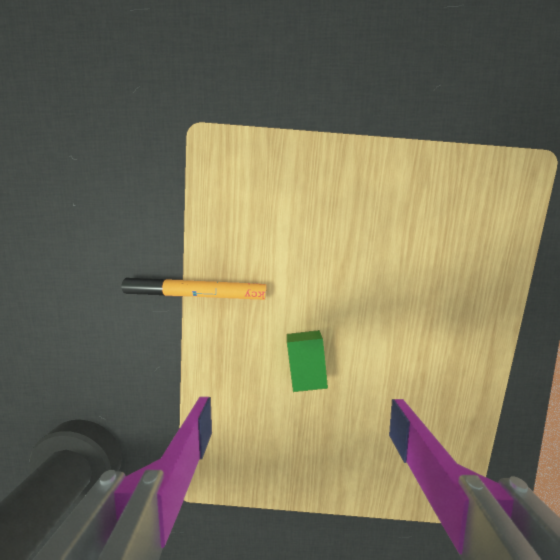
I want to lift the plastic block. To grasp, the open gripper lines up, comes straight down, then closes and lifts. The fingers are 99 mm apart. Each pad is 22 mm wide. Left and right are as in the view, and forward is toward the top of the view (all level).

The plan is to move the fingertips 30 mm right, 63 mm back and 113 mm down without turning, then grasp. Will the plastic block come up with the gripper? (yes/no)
no

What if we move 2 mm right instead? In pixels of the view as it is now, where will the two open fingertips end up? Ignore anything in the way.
(215, 414) and (393, 417)

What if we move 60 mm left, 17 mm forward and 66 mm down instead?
(159, 340) and (281, 341)

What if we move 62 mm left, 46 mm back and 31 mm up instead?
(66, 547) and (277, 552)

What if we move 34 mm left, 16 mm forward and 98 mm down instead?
(203, 328) and (310, 329)

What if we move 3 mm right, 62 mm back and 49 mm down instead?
(235, 445) and (362, 447)

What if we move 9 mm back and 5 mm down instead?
(214, 423) and (385, 425)

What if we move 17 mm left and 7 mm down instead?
(185, 407) and (355, 409)

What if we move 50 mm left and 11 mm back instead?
(124, 431) and (298, 433)
